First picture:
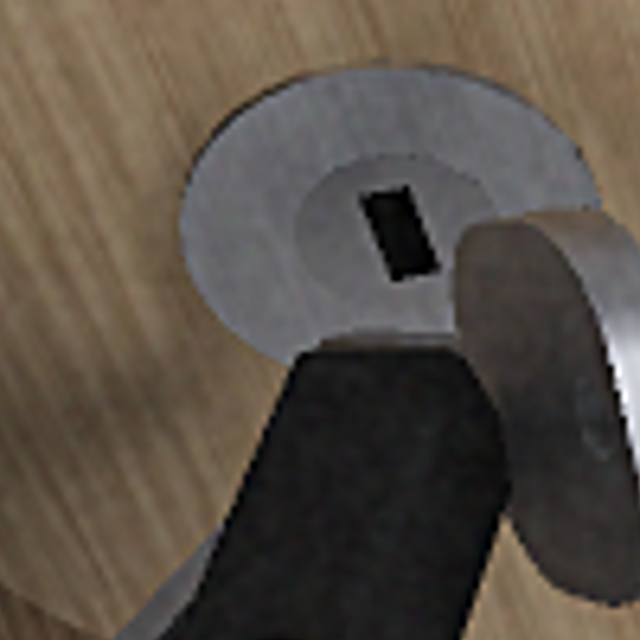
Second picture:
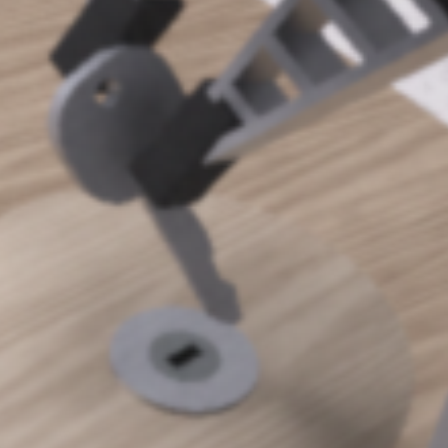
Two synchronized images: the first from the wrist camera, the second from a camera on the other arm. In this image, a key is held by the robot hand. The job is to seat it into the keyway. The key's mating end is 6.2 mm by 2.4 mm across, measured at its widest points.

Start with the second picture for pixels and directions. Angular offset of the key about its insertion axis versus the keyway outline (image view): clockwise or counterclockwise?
clockwise
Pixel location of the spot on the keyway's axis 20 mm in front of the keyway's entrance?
(203, 261)
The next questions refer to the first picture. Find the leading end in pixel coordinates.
(337, 379)
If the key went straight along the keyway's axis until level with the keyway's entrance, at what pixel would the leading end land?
(343, 308)
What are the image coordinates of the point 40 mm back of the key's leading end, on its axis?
(584, 405)
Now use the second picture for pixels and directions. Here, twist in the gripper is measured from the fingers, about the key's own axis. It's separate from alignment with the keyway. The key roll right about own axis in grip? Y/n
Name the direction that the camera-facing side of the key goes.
Yes
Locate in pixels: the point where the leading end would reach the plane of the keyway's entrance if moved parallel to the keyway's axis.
(224, 361)
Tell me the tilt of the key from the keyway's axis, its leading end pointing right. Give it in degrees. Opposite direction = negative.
33.8
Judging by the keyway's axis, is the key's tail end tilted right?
No
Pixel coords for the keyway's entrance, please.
(184, 356)
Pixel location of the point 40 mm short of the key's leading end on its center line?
(119, 121)
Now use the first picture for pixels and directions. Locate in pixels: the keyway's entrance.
(400, 234)
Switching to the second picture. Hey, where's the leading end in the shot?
(234, 319)
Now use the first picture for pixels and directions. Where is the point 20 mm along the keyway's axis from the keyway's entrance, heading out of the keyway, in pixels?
(394, 391)
